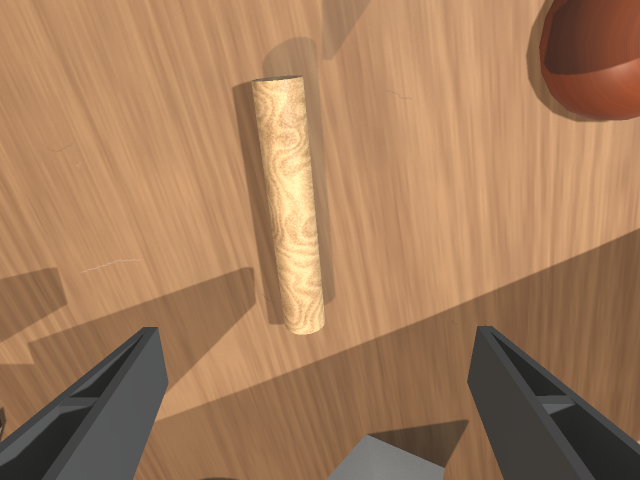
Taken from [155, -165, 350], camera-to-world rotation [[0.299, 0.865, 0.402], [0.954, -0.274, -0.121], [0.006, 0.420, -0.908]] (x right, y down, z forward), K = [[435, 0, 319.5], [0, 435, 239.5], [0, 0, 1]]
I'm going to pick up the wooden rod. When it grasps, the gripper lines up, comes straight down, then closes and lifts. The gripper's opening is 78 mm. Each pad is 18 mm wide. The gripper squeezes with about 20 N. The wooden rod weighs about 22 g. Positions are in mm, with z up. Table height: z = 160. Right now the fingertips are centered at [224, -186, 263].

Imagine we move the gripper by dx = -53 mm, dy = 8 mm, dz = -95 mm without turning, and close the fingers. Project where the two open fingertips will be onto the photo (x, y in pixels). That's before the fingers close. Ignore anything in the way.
[198, 94] and [393, 94]

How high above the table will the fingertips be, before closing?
8 mm

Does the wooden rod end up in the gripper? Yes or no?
Yes
